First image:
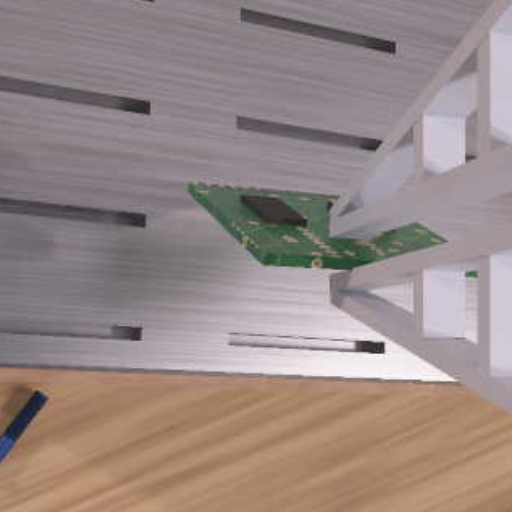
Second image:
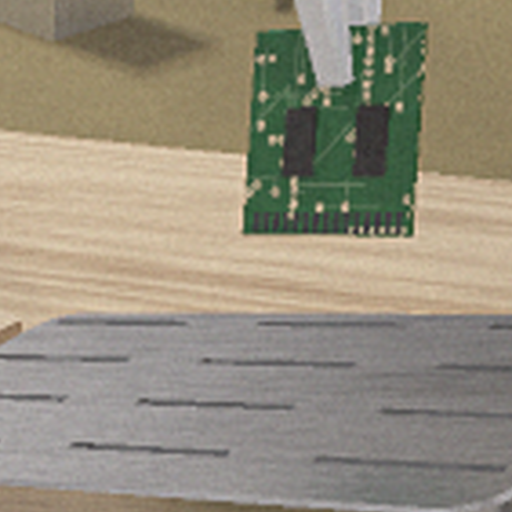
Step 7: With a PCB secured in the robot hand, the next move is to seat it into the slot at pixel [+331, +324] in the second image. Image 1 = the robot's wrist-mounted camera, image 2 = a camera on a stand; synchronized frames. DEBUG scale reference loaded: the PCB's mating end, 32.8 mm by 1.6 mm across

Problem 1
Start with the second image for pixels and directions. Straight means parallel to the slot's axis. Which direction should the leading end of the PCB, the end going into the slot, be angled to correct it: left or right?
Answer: right
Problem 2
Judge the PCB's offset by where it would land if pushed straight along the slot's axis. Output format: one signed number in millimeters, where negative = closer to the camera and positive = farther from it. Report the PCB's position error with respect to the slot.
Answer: -28.3
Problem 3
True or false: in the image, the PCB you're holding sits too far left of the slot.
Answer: False
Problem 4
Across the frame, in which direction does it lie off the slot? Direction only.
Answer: right
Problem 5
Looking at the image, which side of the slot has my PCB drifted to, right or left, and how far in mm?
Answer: Right, 1.7 mm
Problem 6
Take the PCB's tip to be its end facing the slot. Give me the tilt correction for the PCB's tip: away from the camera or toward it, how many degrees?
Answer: Away from the camera, 20°
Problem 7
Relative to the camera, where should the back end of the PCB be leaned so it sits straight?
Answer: Toward the camera
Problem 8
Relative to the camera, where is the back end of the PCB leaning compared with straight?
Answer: Away from the camera
